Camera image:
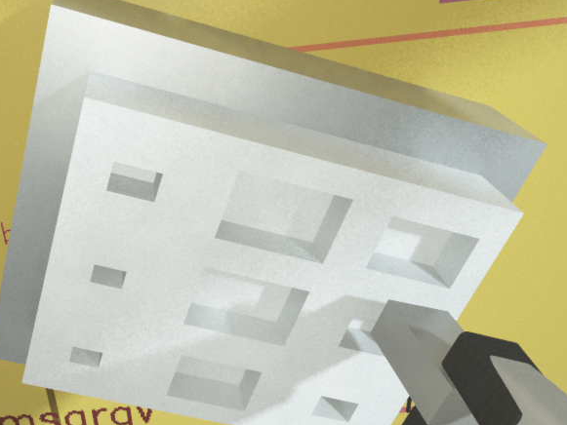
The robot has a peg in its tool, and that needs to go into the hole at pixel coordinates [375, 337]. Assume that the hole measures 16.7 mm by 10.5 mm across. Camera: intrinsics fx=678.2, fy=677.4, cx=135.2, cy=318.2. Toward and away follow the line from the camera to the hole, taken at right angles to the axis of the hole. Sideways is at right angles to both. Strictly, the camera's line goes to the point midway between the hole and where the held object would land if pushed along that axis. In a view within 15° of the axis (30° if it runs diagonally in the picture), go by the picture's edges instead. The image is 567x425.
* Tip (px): [408, 322]
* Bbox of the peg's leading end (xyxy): [370, 299, 447, 344]
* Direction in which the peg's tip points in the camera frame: [-0.07, -0.55, 0.83]
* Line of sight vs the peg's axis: 42 deg
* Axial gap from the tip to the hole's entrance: 9.0 mm
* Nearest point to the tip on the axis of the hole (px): [385, 357]
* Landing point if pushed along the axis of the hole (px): [397, 302]

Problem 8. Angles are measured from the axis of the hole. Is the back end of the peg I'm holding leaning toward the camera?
No.

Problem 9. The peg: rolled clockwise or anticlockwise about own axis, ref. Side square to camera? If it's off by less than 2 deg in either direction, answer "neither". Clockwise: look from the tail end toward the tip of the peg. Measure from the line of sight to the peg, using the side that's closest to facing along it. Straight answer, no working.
Anticlockwise

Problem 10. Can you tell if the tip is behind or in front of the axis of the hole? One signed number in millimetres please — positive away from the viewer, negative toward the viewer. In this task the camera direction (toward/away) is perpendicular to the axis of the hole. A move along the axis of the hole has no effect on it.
-7.1

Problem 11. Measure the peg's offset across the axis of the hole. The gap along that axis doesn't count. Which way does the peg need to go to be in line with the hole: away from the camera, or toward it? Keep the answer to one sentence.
It needs to go away from the camera.

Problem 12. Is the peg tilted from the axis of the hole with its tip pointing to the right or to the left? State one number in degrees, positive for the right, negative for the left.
-3

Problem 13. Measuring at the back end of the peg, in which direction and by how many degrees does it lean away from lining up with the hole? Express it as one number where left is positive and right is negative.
-3°
